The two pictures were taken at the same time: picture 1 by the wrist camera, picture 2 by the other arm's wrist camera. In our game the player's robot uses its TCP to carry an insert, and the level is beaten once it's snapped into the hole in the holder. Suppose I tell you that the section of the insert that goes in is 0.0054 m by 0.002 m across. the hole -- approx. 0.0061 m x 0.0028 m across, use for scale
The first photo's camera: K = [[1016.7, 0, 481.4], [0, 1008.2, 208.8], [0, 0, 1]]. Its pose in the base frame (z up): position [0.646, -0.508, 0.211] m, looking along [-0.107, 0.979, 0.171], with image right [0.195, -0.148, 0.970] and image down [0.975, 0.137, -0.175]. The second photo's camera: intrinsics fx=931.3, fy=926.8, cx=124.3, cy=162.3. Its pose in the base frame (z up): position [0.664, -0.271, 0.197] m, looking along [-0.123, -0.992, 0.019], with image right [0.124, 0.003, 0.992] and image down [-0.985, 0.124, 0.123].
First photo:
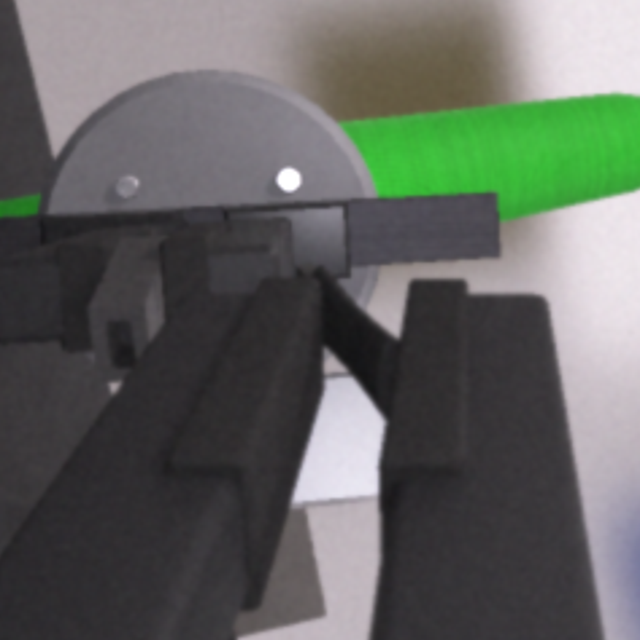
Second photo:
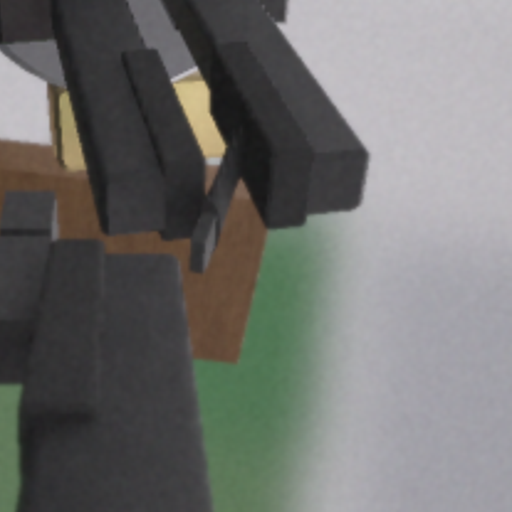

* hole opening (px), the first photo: (121, 344)
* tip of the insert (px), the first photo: (304, 285)
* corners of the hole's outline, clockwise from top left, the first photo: (105, 321), (131, 319), (136, 367), (111, 369)
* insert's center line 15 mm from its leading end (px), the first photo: (347, 332)
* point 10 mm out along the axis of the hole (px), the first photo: (105, 387)
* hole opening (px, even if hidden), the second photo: (32, 221)
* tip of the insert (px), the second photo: (197, 257)
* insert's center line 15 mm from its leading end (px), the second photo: (220, 196)
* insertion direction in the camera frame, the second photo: [0.00, 0.56, -0.83]
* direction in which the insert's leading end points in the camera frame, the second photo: [-0.29, 0.51, -0.81]
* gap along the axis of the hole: 0.5 mm
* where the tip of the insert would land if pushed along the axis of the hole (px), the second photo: (197, 259)
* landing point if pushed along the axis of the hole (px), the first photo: (304, 283)

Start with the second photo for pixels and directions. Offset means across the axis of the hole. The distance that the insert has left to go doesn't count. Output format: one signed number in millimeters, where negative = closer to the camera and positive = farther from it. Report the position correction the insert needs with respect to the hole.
-5.9

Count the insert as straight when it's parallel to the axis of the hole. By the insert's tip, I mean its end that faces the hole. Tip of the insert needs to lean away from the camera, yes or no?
Yes

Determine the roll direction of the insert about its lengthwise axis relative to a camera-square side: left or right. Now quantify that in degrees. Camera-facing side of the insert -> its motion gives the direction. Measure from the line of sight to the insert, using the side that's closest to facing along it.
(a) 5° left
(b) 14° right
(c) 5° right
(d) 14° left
d

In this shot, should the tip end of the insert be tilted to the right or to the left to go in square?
It should be tilted to the right.

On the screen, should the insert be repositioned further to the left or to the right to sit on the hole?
It should be repositioned further to the left.

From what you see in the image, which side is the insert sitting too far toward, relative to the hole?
The right

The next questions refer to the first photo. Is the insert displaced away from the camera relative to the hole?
No
